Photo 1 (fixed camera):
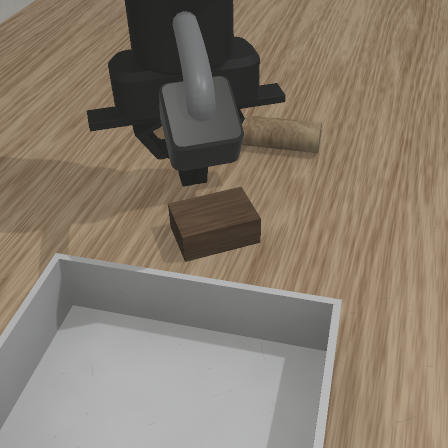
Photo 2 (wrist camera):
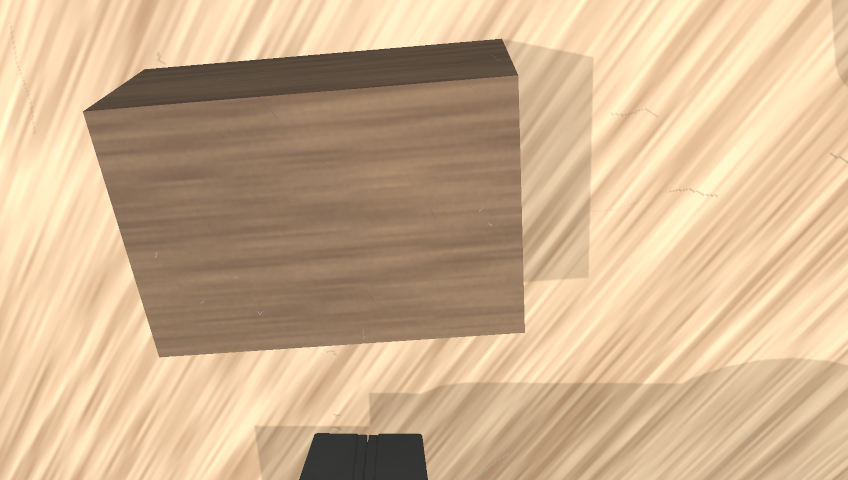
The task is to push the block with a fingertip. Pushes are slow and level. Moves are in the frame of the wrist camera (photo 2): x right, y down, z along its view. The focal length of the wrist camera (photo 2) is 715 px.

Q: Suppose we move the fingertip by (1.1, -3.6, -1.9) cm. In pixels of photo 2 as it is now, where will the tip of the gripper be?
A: (434, 261)

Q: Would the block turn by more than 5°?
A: Yes
